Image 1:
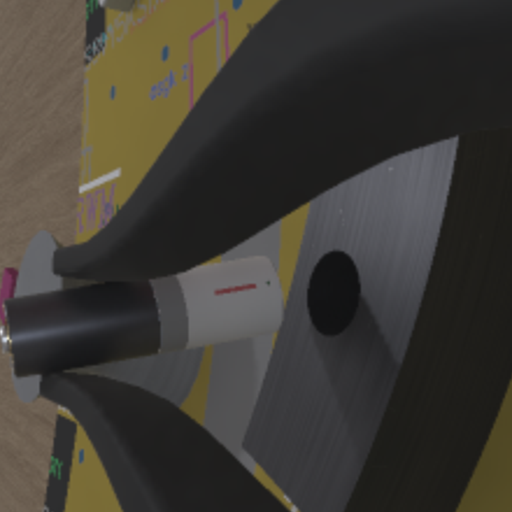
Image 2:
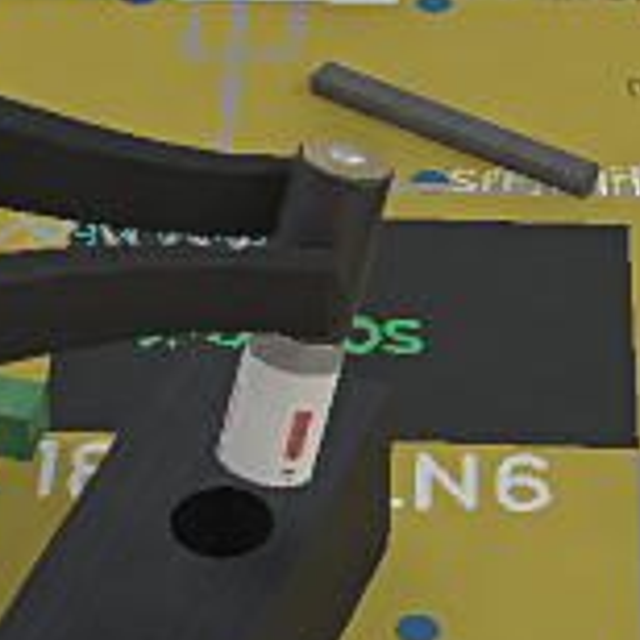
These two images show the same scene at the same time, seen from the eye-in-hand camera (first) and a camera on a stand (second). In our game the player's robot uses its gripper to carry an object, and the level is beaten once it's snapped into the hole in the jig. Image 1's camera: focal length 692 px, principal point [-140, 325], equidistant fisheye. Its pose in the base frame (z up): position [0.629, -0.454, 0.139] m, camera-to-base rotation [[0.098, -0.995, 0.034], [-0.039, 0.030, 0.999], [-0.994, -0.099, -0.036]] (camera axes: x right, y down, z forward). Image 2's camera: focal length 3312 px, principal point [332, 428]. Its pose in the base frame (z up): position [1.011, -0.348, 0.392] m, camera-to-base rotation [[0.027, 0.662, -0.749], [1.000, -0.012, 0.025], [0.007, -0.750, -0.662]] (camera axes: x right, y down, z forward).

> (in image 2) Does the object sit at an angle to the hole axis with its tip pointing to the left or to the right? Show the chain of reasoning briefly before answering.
Tip at [263, 464]
50 mm back along its center line: [346, 160]
If it were straight, that would be at [261, 197]
The difference has a component of 87.0 px to the right
At about 7.11 px/mm, that's 87.0 / 7.11 = 12.2 mm
Its tail end leans asin(12.2 / 50) = 14° that way, so its tip points to the left
Final answer: Left
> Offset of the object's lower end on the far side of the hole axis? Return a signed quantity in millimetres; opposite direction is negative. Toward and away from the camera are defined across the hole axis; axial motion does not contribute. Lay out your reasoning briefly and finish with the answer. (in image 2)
Image 2: tip at [263, 464], hole at [222, 522]
Image 1: tip at [269, 293], hole at [332, 293]
Let g be the gap along the axis, d the offset away from image 2's camera, and s the offset to the right in image 2
s ≈ 6.3 mm
In image 2 it looks 8.4 mm out along the axis: 0.73 g + 0.68 d - 0.01 s = 8.4
In image 1 it looks 2.1 mm across the axis (down is positive): 0.98 d + 0.18 s = 2.1
Solving: g = 10.7 mm, d = 1.0 mm
Final answer: 1.0
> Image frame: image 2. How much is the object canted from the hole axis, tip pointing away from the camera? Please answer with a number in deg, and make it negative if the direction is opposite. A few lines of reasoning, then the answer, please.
If it were straight, the object would be seen about 48° from end-on
It's seen about 64° from end-on
Its tail end leans 64 - 48 = 16° further from the camera, so its tip points nearer to the camera
Final answer: -16
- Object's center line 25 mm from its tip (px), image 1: [144, 316]
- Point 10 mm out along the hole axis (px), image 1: [292, 286]
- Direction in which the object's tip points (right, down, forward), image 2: [-0.24, 0.87, 0.43]
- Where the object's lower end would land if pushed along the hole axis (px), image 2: [264, 517]
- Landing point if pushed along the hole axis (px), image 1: [311, 300]
